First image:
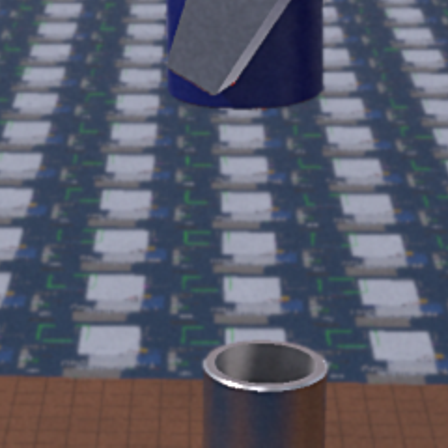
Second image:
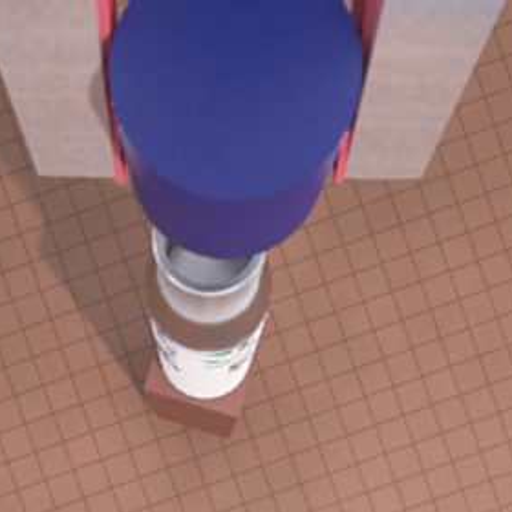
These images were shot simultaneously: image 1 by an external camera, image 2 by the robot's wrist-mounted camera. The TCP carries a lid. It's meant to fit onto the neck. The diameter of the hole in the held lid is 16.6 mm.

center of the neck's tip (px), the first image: (265, 363)
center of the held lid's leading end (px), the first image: (245, 89)
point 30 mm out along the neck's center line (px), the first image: (270, 140)
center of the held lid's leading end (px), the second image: (227, 160)
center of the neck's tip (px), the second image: (210, 236)
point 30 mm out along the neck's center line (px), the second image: (213, 154)
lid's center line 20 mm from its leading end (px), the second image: (235, 74)
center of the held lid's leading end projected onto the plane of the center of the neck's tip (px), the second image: (219, 258)
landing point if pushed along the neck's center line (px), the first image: (240, 363)
